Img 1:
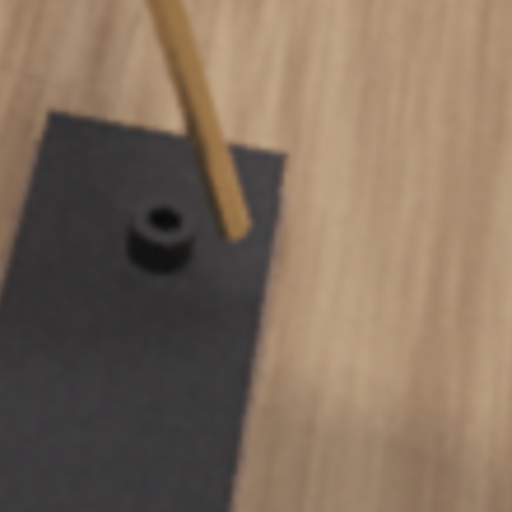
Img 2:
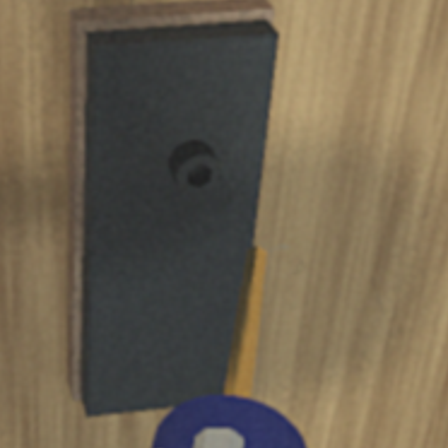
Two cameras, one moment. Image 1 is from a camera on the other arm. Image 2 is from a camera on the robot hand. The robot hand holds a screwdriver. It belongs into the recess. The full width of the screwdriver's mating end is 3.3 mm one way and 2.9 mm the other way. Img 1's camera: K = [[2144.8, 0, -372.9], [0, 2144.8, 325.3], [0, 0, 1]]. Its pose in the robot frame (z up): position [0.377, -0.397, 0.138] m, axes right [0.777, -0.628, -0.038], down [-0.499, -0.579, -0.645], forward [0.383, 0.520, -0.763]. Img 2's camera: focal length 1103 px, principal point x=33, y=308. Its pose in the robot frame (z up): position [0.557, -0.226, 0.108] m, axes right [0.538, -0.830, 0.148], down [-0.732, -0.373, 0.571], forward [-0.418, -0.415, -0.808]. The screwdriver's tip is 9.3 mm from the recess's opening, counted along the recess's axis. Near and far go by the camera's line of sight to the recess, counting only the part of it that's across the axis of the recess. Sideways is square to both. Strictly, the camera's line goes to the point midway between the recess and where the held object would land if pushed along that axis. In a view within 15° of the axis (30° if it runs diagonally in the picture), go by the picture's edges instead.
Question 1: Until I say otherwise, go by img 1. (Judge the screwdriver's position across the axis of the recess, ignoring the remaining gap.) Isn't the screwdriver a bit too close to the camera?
Yes
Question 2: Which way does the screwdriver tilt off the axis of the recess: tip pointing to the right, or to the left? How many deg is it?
22° right
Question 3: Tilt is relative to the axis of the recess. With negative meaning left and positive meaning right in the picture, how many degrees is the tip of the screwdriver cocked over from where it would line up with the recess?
22°
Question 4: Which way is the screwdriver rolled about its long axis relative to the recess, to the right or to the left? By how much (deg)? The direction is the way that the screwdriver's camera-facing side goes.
Can't tell exactly from this view: probably between 19° left and 9° right. A closer look or another angle would help.
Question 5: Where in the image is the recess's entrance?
x=164, y=219
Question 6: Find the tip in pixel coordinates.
x=233, y=230
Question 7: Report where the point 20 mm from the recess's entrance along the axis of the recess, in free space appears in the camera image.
x=195, y=83
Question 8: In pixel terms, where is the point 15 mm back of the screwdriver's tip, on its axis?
x=200, y=120
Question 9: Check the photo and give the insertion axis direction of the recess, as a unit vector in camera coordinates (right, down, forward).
[0.04, 0.64, 0.76]
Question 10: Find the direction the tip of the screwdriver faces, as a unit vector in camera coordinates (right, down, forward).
[0.39, 0.68, 0.62]
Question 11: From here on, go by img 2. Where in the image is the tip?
x=256, y=254
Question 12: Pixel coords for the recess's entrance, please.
x=199, y=176
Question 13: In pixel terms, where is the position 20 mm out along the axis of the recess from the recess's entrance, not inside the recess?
x=239, y=246
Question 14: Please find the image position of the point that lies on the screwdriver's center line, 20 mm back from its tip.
x=246, y=332
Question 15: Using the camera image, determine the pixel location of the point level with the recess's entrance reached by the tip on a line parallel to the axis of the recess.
x=238, y=222
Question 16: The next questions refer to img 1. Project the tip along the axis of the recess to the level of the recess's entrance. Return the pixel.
x=218, y=290
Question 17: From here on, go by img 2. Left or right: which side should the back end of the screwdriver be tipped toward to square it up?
Right
